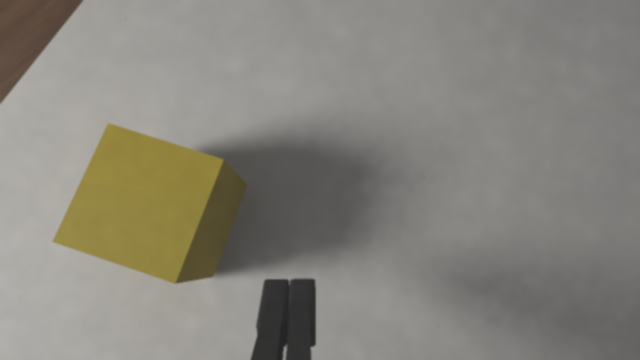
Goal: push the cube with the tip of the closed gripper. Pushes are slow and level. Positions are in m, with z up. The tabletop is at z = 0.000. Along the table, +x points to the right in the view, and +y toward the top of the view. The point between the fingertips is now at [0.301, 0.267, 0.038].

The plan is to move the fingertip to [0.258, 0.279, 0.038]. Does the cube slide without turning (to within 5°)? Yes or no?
No

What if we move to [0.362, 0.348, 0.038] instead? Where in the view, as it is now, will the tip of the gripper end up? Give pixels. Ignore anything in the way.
[446, 79]

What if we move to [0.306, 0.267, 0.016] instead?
[306, 285]

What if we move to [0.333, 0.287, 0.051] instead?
[387, 228]

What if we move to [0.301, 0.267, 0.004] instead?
[296, 283]

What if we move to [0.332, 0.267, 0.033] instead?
[377, 288]
